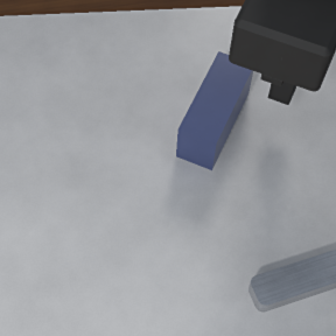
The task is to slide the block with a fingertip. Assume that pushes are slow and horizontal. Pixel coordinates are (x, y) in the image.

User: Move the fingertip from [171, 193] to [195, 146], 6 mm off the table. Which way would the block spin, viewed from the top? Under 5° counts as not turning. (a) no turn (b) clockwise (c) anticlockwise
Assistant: a
